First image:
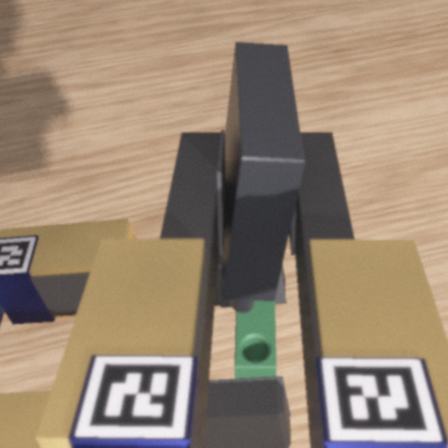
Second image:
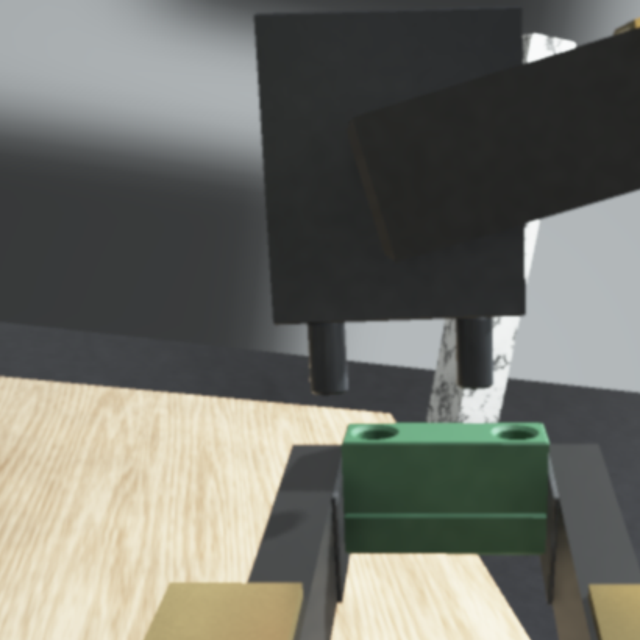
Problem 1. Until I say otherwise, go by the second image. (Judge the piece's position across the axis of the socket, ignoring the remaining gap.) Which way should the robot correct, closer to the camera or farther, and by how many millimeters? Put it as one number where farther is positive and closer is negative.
+4.5 mm
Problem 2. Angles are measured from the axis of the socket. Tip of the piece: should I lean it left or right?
Left.
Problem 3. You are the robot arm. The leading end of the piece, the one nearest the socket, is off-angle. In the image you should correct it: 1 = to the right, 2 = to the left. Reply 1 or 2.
2
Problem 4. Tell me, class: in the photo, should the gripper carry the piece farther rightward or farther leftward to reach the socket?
It should carry it farther rightward.
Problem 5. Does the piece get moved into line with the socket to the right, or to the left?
right
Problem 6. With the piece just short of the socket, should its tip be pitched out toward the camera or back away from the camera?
Back away from the camera
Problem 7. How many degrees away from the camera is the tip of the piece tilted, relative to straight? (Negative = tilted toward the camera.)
-7°
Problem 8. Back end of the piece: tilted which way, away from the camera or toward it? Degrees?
Away from the camera, 7°
